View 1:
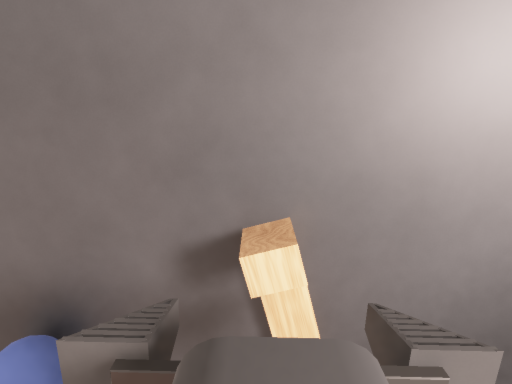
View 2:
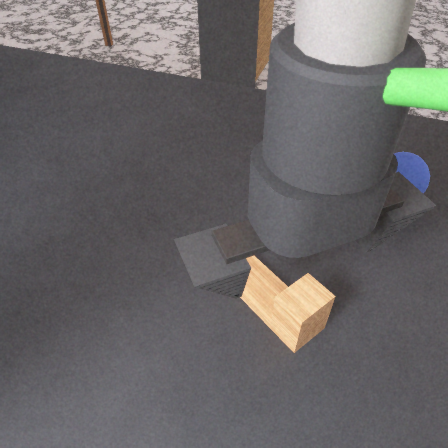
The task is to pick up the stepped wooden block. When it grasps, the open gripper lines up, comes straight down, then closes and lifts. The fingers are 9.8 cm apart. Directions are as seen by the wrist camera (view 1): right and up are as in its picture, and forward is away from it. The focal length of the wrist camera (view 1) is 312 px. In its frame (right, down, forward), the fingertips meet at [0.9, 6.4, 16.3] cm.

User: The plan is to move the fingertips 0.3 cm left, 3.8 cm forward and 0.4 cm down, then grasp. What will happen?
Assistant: It slips out as the fingers close.

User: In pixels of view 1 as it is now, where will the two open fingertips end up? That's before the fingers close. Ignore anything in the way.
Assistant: [189, 295] and [340, 298]

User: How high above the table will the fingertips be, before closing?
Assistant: 2.8 cm

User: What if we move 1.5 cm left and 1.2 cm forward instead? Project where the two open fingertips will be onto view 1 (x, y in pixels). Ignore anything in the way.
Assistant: [157, 303] and [331, 307]

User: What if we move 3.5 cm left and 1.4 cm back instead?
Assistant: [98, 323] and [303, 328]

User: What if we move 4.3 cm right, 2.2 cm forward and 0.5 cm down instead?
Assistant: [261, 306] and [426, 310]
